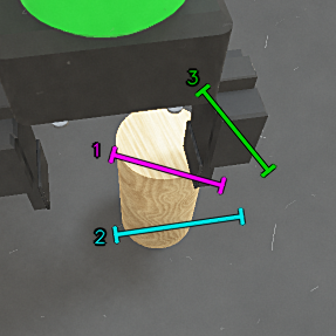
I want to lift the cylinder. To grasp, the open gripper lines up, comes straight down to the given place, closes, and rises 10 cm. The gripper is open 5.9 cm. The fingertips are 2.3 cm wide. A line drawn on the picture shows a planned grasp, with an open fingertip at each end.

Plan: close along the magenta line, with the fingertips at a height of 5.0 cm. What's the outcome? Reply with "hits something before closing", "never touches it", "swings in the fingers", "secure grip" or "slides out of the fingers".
secure grip
